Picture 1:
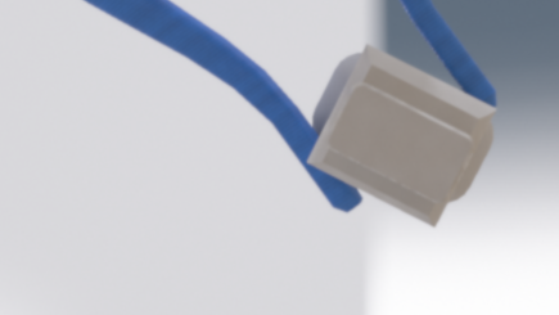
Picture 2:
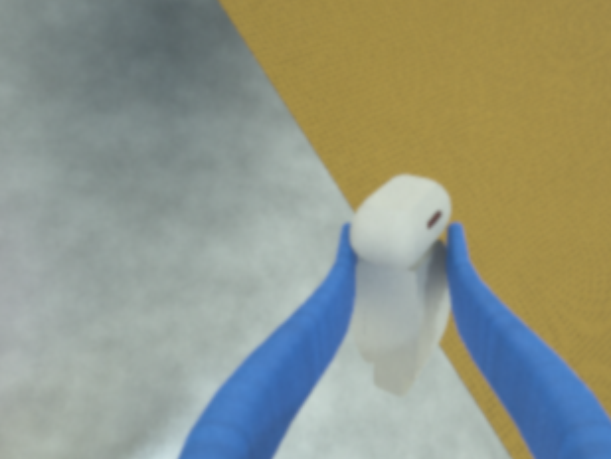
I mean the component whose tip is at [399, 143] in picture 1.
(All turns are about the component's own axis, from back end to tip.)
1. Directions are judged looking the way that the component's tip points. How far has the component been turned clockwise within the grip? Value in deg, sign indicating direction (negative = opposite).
27.0
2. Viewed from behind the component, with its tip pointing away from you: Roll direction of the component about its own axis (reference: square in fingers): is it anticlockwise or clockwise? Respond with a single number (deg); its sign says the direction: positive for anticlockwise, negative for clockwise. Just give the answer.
-27.0
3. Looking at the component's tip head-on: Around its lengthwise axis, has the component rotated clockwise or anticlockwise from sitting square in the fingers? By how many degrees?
Anticlockwise, 27.0°
